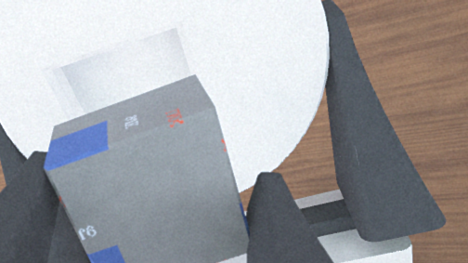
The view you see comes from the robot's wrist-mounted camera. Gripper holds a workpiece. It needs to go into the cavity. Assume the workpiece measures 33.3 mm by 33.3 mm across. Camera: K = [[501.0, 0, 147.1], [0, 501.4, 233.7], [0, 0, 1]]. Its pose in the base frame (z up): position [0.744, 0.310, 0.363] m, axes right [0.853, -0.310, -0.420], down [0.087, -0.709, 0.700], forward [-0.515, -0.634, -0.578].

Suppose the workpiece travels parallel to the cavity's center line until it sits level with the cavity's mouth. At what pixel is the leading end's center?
(150, 101)
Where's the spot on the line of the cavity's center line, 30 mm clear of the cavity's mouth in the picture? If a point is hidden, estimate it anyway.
(130, 176)
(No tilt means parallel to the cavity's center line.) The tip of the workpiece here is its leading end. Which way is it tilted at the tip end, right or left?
left
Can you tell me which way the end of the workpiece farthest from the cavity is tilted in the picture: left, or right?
Right
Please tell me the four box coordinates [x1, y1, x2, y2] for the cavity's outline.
[50, 30, 212, 172]
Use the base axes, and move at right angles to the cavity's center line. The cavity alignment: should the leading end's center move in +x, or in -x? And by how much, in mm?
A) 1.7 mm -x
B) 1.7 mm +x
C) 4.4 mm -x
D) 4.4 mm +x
C
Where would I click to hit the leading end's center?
(147, 164)
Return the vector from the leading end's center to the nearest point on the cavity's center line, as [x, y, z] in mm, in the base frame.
[-4.4, -1.3, 1.9]
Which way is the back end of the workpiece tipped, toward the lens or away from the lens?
Toward the lens
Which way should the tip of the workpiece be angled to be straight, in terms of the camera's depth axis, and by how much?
Toward the camera, 14°
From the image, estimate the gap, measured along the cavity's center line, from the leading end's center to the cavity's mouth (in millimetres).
28.8 mm
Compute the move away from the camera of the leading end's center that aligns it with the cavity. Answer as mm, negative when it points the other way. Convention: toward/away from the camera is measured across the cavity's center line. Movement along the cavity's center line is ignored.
3.0
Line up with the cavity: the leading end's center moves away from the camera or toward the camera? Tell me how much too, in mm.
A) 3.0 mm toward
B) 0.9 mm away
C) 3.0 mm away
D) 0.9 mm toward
C
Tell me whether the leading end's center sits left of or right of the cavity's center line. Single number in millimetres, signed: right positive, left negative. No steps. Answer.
4.0
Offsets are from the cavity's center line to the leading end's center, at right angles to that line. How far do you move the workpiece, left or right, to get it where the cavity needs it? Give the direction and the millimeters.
4.0 mm left
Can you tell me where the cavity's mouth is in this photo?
(135, 109)
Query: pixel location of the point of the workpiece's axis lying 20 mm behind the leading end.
(155, 204)
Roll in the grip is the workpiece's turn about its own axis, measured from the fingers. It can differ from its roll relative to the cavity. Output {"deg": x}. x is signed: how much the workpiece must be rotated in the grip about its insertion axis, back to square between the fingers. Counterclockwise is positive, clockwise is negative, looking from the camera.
{"deg": -23}
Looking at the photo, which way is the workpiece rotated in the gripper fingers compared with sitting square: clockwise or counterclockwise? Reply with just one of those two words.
counterclockwise
